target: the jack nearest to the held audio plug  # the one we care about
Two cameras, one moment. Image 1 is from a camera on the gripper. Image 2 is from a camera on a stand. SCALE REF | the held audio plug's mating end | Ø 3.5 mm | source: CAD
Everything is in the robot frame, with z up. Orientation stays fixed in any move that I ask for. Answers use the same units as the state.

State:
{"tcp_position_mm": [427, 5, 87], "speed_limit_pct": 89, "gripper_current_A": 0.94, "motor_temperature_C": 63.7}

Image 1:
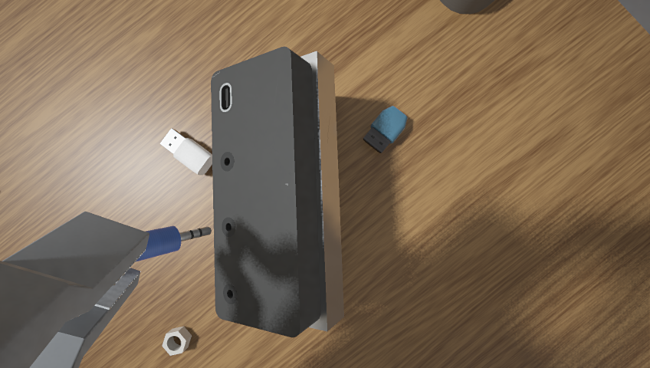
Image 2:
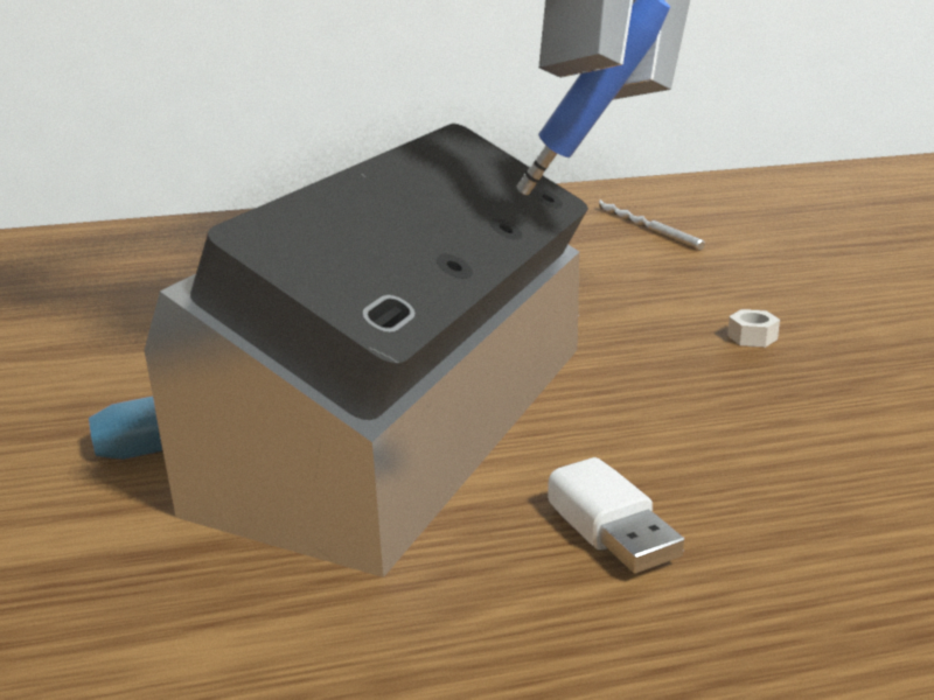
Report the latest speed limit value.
89%
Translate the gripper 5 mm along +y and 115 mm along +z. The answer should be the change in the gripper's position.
[0, 5, 115]
